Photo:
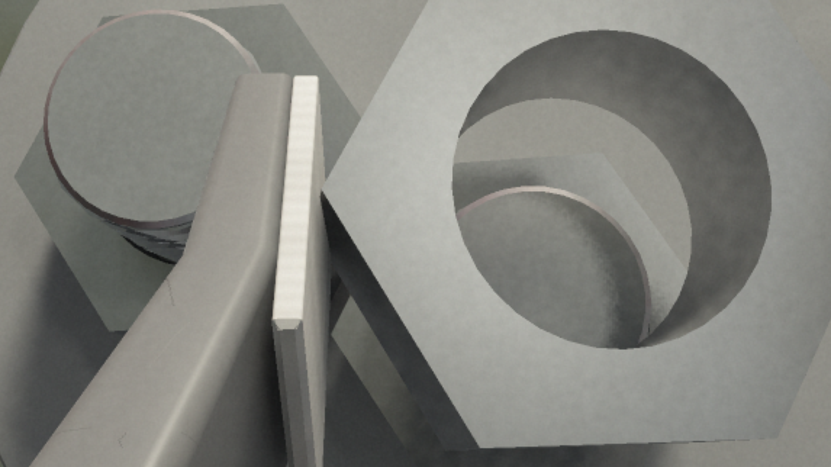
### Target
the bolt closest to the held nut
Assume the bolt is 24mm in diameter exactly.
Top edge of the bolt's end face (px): (532, 191)
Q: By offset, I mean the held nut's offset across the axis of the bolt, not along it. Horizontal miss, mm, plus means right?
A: 1.6 mm
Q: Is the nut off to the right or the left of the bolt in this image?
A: The right
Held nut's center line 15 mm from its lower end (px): (596, 198)
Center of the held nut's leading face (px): (558, 230)
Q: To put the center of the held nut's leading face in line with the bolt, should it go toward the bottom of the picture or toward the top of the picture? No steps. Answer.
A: Down
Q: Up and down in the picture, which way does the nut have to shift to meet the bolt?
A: Down
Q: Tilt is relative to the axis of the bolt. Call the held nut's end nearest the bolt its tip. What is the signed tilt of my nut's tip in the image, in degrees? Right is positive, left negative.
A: -8°
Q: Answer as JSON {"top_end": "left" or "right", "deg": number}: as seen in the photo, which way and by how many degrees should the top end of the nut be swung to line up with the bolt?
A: {"top_end": "left", "deg": 8}
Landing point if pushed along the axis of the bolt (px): (549, 247)
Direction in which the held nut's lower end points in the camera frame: [-0.10, 0.22, 0.97]
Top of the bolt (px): (534, 300)
